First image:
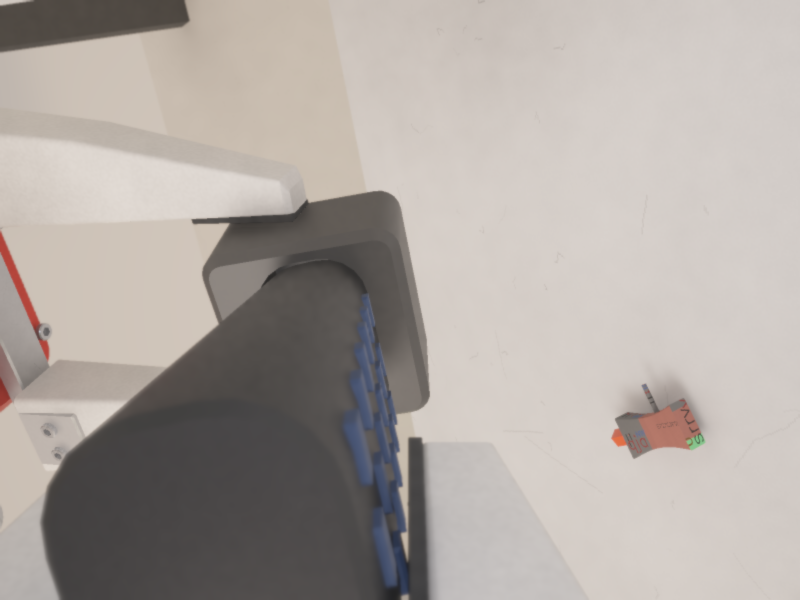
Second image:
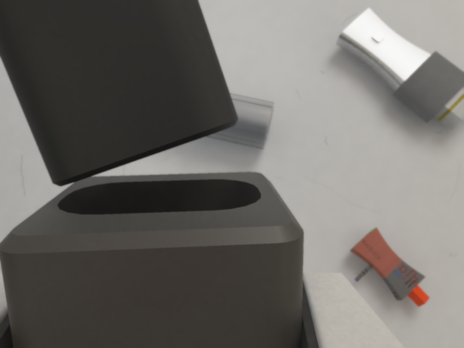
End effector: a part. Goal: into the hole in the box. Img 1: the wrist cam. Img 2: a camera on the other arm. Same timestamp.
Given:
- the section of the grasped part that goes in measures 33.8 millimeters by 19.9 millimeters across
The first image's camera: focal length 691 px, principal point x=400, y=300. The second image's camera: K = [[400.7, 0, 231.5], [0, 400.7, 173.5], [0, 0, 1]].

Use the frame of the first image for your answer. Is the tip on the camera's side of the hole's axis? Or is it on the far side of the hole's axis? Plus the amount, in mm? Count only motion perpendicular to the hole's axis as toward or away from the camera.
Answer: camera's side, 2 mm
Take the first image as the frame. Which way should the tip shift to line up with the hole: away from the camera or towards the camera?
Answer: away
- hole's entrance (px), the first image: x=324, y=340
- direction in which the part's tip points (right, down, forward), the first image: [-0.03, -0.16, 0.99]
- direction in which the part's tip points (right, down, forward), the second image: [0.33, 0.94, 0.13]
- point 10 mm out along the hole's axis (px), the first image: x=318, y=368
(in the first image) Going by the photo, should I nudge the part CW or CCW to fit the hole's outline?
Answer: Nudge it 2° CW.
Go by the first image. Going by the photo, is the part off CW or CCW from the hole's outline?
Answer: It's off 2° CCW.
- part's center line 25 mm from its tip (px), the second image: x=99, y=17
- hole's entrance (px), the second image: x=163, y=194
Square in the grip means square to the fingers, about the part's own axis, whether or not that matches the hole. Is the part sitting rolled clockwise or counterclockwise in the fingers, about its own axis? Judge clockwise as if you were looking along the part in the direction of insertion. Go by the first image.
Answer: counterclockwise
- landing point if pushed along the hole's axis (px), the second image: x=153, y=192
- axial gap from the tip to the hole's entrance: 7 mm
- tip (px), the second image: x=151, y=154
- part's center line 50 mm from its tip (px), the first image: x=295, y=447
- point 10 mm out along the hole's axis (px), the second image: x=160, y=139
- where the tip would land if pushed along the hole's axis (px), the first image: x=330, y=330
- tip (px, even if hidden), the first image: x=326, y=349
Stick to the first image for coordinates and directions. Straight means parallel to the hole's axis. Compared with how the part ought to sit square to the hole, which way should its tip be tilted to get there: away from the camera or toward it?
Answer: Toward it
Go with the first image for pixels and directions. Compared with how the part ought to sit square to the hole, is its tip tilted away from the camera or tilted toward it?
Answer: Away from the camera
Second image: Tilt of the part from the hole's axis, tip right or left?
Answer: right
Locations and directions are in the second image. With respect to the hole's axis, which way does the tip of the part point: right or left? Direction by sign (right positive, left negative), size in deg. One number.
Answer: 17
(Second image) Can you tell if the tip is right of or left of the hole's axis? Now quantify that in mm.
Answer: left, 2 mm
